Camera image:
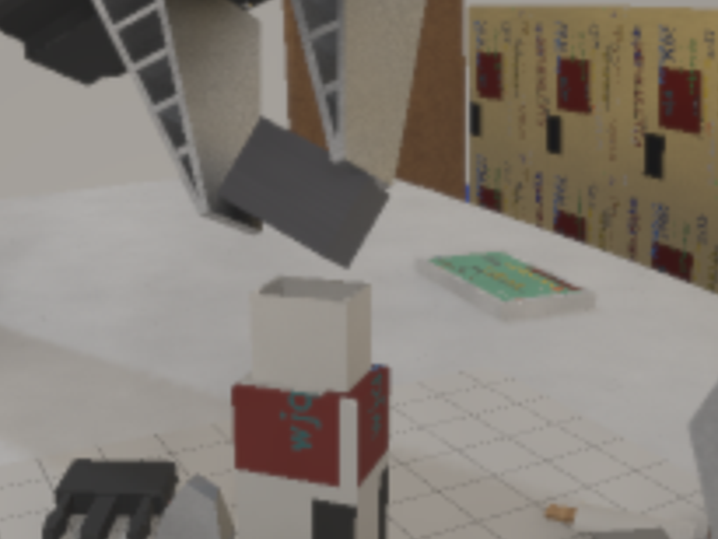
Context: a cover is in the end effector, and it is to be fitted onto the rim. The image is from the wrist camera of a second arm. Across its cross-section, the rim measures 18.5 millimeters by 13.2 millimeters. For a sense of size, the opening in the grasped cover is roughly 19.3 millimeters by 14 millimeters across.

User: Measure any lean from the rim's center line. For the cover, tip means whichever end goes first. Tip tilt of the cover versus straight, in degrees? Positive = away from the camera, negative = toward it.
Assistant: -12°
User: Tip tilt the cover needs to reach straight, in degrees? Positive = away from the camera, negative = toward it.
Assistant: +12°
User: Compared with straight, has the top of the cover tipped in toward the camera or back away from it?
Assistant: It has tipped 12 degrees back away from the camera.
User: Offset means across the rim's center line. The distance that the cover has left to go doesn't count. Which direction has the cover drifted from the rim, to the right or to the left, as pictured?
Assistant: It has drifted to the left.
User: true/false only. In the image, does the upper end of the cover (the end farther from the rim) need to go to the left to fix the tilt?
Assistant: true
